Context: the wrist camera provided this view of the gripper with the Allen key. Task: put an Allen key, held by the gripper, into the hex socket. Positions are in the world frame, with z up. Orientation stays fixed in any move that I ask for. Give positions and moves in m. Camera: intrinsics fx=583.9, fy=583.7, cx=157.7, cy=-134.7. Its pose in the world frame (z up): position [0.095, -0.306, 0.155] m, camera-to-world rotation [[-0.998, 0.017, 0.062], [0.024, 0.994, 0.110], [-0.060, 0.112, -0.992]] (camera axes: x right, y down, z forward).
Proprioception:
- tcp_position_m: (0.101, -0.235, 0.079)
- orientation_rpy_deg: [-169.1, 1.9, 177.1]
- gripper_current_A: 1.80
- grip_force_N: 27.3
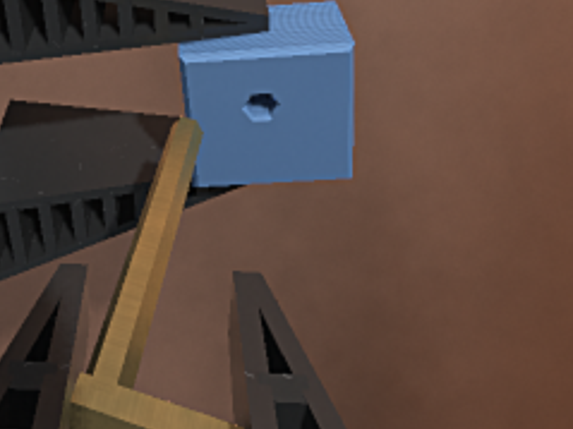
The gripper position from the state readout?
(0.101, -0.235, 0.079)
